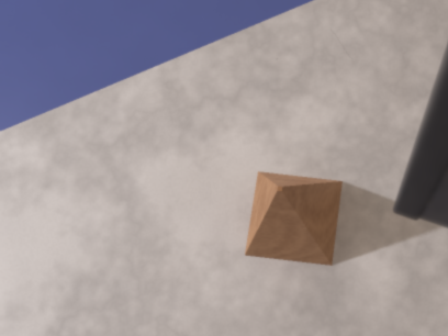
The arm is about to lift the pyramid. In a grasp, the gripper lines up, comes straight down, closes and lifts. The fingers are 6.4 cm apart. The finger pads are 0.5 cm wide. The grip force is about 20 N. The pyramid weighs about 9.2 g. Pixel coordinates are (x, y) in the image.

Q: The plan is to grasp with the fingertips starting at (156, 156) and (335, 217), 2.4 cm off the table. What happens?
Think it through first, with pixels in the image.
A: Way in: clear.
The fingers overlap it by 1.8 cm from their tips.
Width at the pads: 1.5 cm
Once gripped, the pads press on it about 20° from head-on.
Weight: about 9.2 g
Center of mass: (291, 211), 0.1 cm horizontally from the middle of where it's gripped
The pads can hold that.
Answer: It's held firmly, and lifts cleanly.
